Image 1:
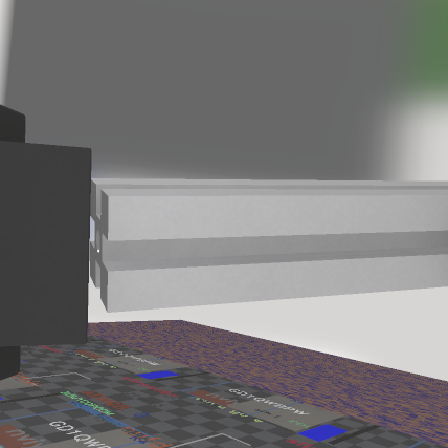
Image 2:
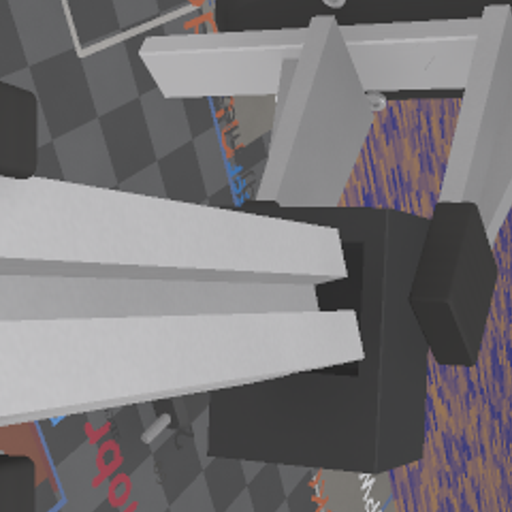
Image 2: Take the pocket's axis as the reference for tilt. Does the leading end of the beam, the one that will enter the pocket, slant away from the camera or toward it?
away
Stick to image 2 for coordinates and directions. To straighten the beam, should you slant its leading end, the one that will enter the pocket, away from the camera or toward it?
toward
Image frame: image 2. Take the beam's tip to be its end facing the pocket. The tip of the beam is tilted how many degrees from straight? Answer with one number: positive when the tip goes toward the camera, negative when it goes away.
-3°
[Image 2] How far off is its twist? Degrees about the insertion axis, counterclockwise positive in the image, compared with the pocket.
+15
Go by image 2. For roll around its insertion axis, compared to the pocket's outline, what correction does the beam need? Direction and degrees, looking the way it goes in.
Clockwise 15°
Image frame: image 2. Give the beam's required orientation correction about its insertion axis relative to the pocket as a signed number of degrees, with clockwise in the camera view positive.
15°
